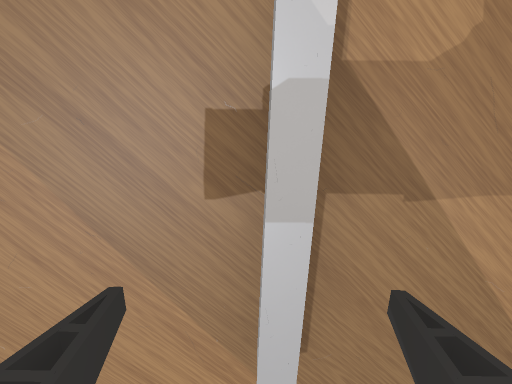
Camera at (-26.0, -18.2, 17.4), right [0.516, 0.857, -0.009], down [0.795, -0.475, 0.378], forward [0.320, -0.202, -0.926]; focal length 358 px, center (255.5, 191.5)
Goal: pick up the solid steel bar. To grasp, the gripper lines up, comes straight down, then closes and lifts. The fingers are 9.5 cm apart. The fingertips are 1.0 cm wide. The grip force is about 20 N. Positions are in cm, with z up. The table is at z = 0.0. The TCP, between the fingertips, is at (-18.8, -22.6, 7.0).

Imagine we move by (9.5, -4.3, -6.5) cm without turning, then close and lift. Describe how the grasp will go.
It swings in the fingers, since they grip too far from its center of mass.

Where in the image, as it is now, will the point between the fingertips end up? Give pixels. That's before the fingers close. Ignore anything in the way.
(276, 364)

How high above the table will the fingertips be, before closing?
0.4 cm
